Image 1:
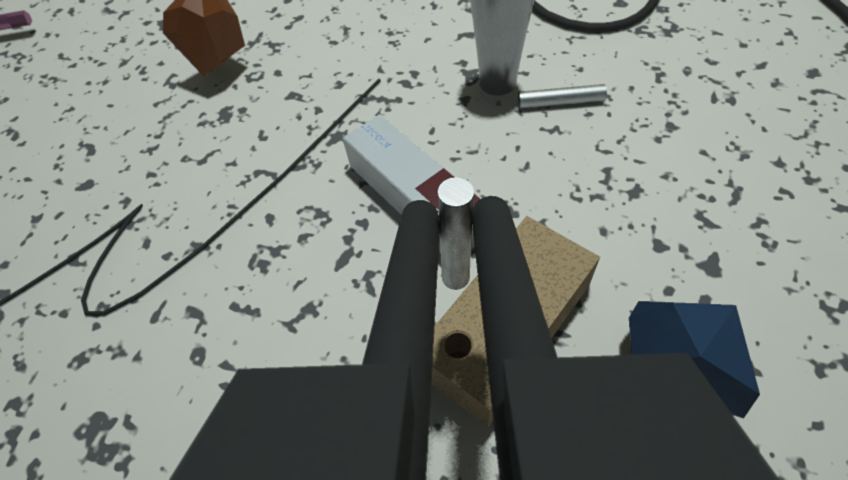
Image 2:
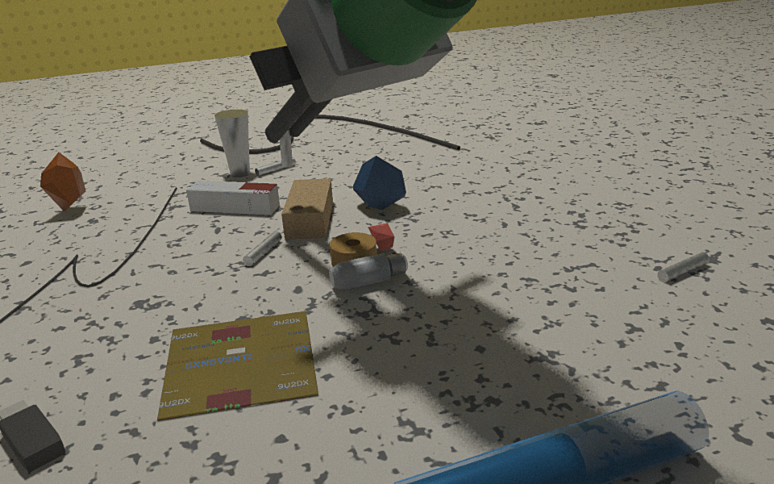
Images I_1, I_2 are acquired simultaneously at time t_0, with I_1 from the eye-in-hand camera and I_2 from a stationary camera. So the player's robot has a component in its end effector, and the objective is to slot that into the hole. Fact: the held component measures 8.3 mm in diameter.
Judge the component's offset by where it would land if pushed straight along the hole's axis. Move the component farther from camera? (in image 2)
No
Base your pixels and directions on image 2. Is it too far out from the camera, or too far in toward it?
Too far out from the camera, 8 mm.
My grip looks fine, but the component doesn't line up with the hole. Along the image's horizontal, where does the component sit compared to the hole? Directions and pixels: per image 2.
To the left of it.
